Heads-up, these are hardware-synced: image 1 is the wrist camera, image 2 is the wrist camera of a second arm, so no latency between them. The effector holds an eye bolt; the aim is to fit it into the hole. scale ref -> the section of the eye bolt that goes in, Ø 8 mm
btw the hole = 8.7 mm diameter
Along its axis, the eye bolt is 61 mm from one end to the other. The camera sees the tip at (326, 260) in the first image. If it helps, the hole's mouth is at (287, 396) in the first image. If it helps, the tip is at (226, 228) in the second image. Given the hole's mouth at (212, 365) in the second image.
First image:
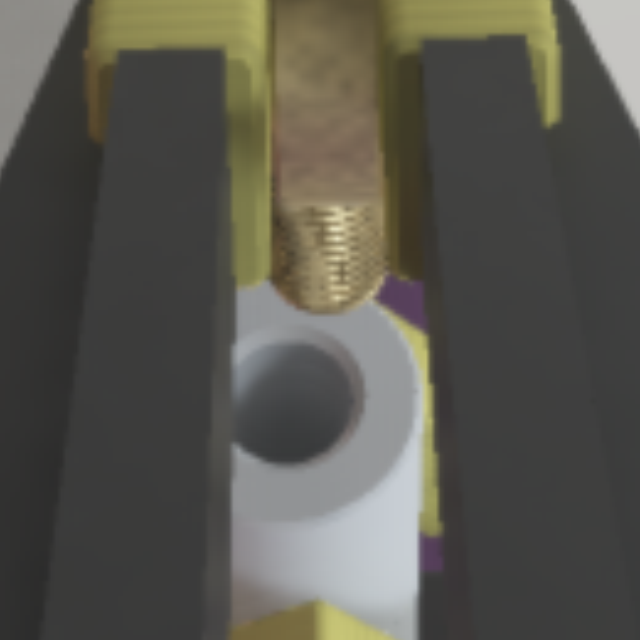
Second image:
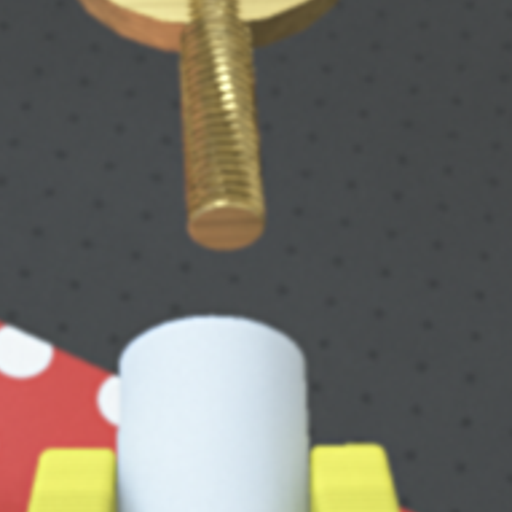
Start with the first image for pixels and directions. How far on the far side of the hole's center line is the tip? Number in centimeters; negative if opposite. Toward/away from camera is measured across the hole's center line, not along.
0.16

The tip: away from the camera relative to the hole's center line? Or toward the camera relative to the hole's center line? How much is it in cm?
Away, 0.16 cm

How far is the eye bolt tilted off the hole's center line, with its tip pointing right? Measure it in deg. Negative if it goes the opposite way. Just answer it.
0.1

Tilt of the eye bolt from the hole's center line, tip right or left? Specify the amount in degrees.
Right, 0.1 degrees

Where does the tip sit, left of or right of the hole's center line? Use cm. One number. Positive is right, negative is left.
0.28

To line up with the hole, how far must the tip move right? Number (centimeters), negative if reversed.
-0.28

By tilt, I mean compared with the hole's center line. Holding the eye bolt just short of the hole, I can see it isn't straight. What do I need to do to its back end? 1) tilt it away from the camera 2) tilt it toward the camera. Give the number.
1

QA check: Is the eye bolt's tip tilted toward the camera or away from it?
The tip is tilted 2.1° away from the camera.

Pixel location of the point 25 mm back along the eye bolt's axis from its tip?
(321, 44)

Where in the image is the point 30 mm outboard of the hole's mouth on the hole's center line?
(275, 149)

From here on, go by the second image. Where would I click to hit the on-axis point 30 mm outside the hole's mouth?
(209, 127)

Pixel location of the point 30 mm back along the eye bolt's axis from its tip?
(213, 11)

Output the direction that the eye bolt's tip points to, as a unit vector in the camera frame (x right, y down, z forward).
[0.06, 0.85, -0.52]

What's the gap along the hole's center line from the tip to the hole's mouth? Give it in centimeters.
1.44 cm

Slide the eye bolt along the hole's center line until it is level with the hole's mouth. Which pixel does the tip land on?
(229, 350)

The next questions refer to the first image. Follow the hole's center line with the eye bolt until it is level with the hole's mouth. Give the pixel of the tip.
(329, 371)
